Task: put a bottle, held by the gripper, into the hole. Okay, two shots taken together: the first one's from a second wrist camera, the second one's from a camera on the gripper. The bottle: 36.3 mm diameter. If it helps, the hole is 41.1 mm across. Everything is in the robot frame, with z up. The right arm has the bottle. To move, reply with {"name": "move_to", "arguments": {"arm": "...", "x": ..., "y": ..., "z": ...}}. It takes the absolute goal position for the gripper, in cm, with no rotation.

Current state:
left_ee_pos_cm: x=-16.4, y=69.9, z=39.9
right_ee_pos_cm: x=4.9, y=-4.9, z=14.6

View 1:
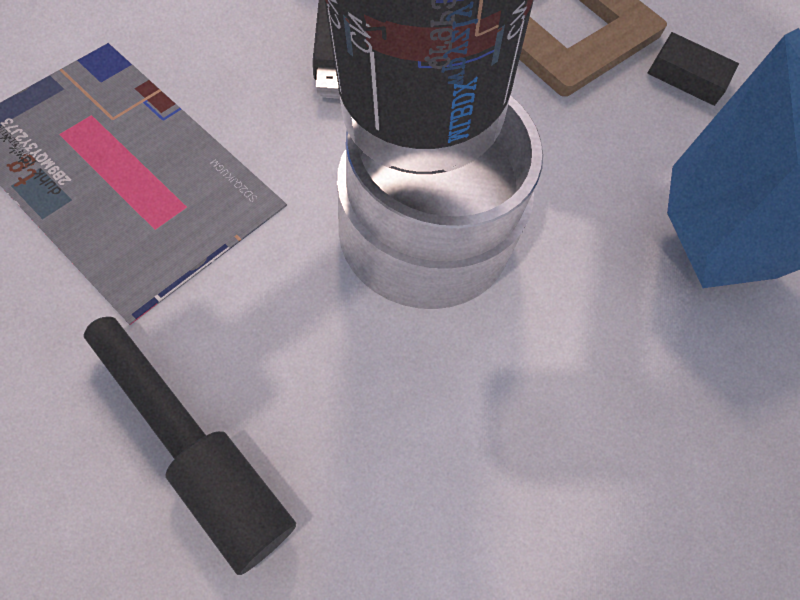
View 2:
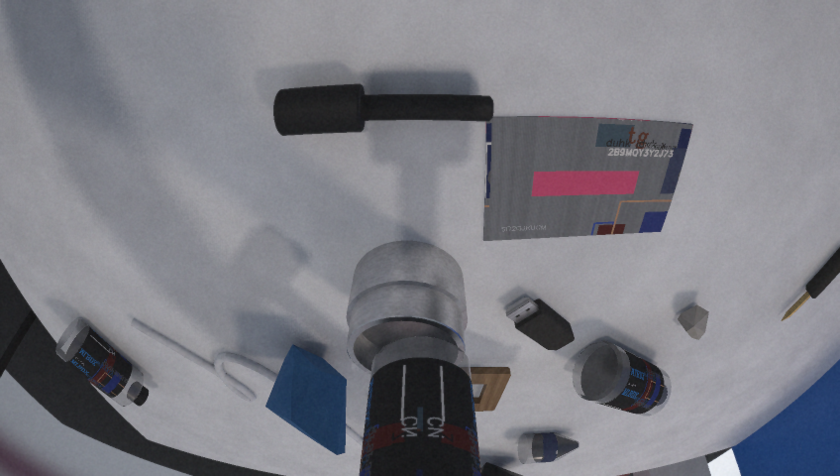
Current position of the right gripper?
x=4.9, y=-4.9, z=14.6
